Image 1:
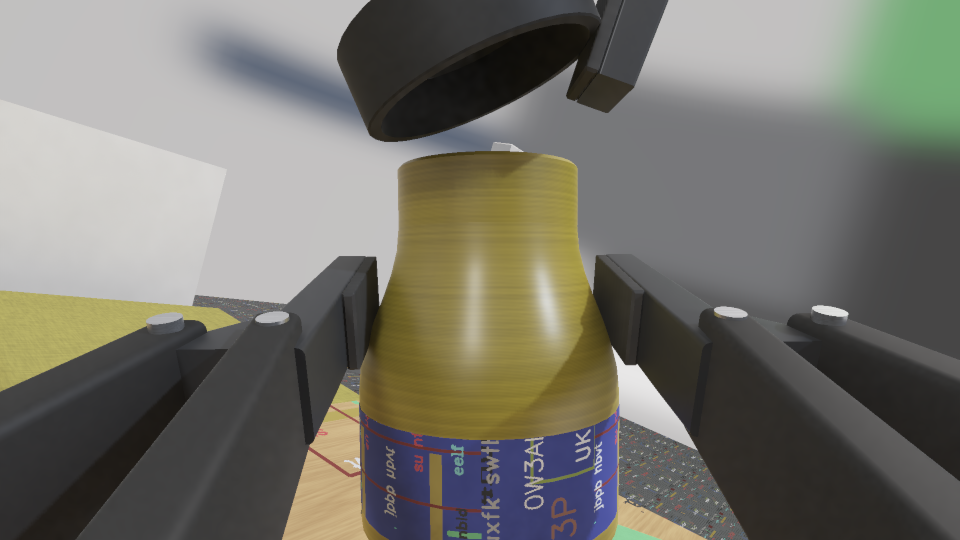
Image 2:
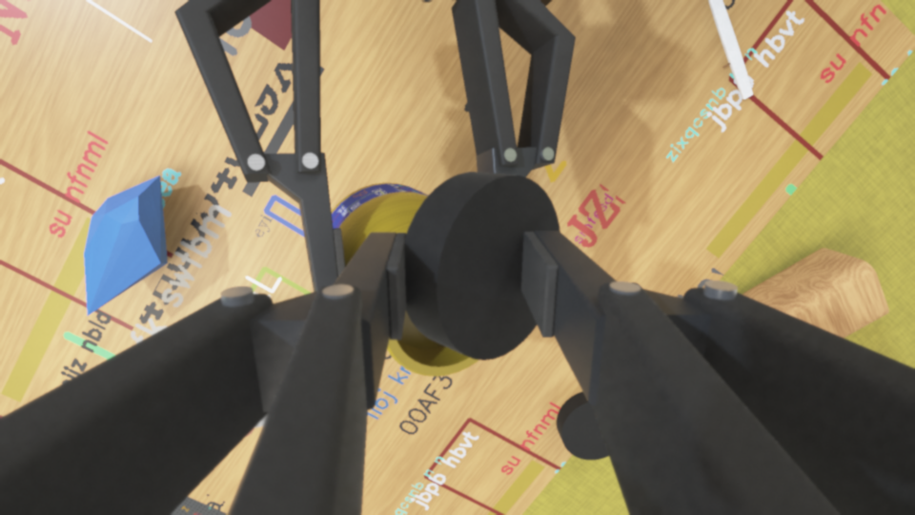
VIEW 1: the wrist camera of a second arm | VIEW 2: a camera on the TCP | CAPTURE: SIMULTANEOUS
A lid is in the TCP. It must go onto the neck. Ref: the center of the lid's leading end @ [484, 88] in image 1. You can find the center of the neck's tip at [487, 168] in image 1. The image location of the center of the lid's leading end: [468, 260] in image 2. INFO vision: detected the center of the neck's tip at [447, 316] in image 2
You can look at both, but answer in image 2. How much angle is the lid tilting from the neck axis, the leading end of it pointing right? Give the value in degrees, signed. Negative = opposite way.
-22.9
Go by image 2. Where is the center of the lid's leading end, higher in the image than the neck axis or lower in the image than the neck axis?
Higher
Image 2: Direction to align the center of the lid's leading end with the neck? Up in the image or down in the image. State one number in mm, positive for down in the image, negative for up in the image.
+20.6
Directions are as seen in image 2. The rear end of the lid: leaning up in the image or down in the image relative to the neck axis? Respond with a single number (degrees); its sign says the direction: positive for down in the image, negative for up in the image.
-1.2
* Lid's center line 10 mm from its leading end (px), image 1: [462, 36]
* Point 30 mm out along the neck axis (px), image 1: [486, 33]
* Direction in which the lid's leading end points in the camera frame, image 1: [0.39, 0.91, 0.09]
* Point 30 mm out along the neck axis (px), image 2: [490, 363]
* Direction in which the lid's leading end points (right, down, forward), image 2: [-0.69, -0.21, 0.69]
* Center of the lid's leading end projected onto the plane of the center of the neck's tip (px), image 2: [453, 249]
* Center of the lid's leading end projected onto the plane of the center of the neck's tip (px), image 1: [484, 149]
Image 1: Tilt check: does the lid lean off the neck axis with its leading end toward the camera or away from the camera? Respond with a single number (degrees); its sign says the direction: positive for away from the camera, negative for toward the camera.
+2.7
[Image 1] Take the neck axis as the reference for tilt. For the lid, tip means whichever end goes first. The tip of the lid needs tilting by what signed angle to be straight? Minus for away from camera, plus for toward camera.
+2.7°
